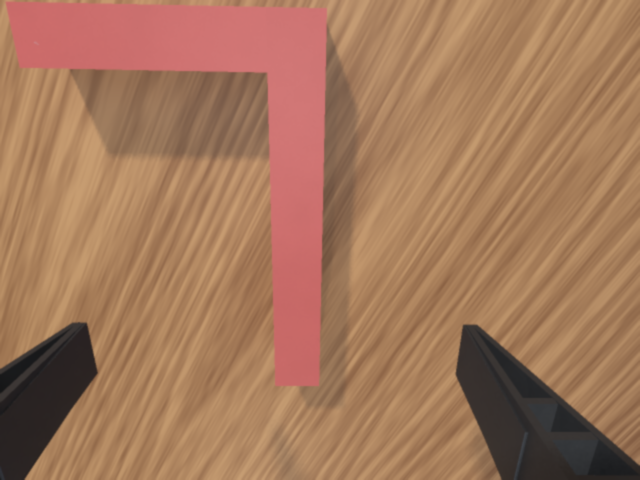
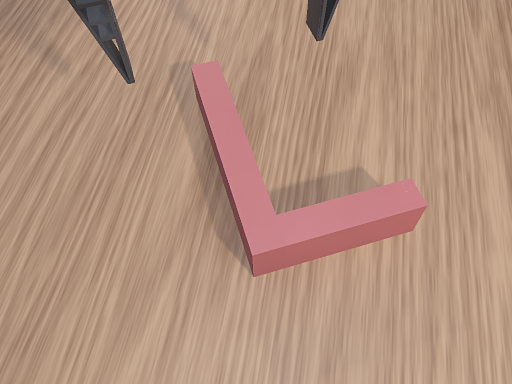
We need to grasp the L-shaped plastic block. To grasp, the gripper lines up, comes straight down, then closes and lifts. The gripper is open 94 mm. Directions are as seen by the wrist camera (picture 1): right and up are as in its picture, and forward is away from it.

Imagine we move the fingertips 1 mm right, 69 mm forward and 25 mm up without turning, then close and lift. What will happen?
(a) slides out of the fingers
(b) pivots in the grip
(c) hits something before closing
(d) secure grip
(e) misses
d

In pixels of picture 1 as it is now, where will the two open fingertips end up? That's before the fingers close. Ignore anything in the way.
(181, 245) and (407, 247)

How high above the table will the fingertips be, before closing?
18 mm
